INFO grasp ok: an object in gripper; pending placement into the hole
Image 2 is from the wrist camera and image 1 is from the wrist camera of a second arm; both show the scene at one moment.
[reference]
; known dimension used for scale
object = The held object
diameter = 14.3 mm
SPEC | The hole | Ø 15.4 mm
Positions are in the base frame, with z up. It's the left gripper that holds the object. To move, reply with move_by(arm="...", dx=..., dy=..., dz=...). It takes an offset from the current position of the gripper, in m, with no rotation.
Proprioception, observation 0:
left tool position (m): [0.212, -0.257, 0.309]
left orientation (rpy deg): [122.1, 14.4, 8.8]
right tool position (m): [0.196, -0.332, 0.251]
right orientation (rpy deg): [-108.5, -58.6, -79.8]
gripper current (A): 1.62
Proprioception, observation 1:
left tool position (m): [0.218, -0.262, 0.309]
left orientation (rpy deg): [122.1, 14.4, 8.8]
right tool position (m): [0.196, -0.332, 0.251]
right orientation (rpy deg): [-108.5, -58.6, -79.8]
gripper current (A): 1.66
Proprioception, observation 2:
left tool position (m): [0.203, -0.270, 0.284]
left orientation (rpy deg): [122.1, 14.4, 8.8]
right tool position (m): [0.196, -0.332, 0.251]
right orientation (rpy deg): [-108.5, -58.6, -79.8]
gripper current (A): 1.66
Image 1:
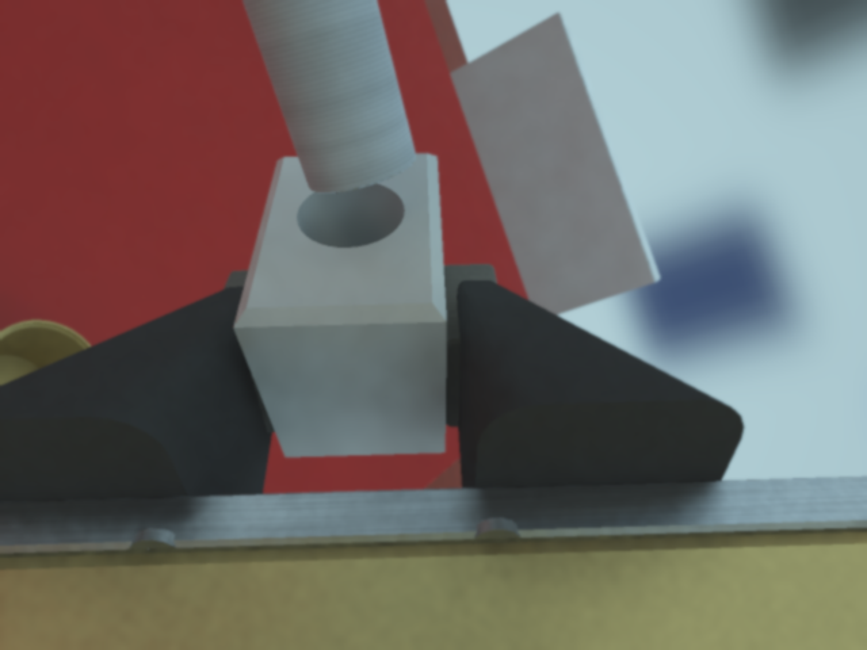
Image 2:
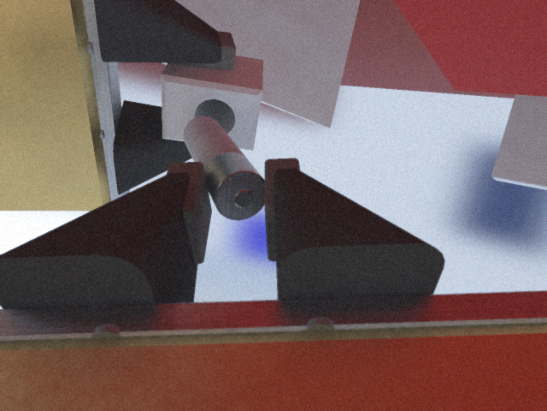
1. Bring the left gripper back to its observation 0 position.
move_by(arm="left", dx=0.009, dy=0.013, dz=0.025)
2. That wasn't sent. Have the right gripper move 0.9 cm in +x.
move_by(arm="right", dx=0.009, dy=0.000, dz=0.000)
